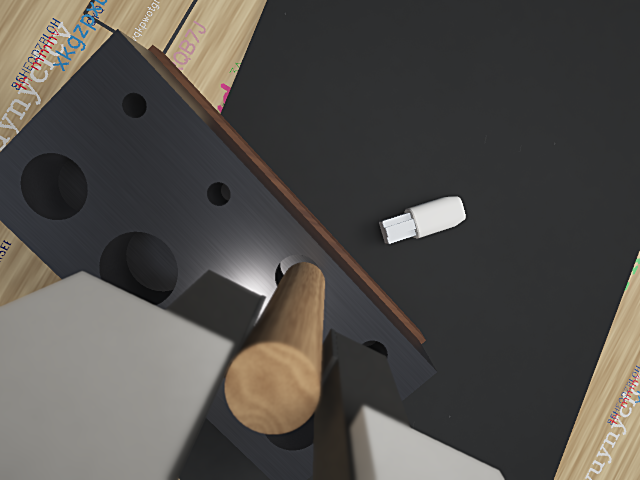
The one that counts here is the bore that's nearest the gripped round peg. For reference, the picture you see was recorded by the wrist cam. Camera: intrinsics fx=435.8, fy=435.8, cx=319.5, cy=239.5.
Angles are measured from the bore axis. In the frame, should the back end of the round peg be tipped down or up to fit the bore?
down

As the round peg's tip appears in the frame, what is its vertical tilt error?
Tip tilted down

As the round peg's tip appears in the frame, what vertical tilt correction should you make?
Tip tilted up

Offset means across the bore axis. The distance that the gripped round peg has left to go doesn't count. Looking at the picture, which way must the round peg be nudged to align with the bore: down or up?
Up

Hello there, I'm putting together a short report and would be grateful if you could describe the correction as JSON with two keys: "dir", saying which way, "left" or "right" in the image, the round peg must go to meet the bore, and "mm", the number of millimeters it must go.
{"dir": "left", "mm": 2.4}
